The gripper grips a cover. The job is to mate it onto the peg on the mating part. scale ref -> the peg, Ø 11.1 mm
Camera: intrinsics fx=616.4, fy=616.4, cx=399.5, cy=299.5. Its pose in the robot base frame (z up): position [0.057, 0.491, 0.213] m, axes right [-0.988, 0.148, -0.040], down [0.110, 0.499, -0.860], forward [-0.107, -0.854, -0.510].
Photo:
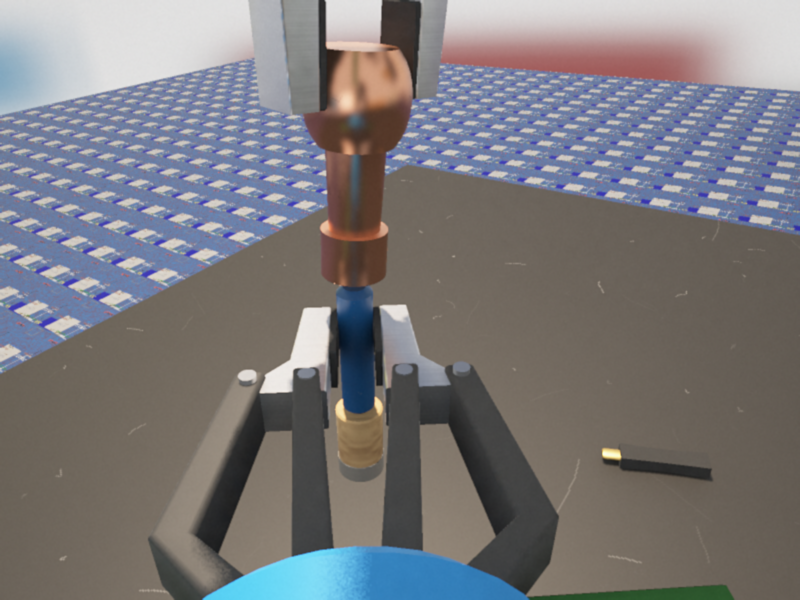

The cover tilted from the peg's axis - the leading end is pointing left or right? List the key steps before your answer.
Leading end at (353, 272)
50 mm back along its center line: (356, 98)
If it were straight, that would be at (346, 100)
The difference has a component of 10.1 px right
At about 3.89 px/mm, that's 10.1 / 3.89 = 2.6 mm
Its tail end leans asin(2.6 / 50) = 3° that way, so its leading end points left
So: Left

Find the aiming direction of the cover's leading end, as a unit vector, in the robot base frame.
[0.10, 0.04, -0.99]

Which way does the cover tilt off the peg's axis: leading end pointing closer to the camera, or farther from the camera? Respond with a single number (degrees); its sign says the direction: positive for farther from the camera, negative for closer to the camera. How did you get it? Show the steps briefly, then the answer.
Leading end at (353, 272)
50 mm back along its center line: (356, 98)
If it were straight, that would be at (346, 100)
The difference has a component of 2.3 px farther from the camera
At about 0.91 px/mm, that's 2.3 / 0.91 = 2.5 mm
Its tail end leans asin(2.5 / 50) = 3° that way, so its leading end points closer to the camera
So: -3

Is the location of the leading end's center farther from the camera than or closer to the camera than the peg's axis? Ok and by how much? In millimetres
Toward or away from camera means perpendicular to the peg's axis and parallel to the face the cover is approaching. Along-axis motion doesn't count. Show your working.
Leading end at (353, 272), peg at (354, 285)
Gap along the axis ≈ 4.5 mm
Pushed straight on, it lands at (354, 286)
Its miss has a component of 0.3 px closer to the camera
Scale that way ≈ 1.64 px/mm
Offset = 0.3 / 1.64 = 0.2 mm
So: 0.2 mm closer

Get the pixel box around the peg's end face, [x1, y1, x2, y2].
[342, 280, 365, 291]

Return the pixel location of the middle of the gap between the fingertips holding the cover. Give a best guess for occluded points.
(354, 100)

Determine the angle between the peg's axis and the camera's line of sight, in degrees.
60

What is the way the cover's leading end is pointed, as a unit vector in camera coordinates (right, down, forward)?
[-0.05, 0.88, 0.47]

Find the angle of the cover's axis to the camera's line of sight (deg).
65

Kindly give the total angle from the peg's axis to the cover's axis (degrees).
4
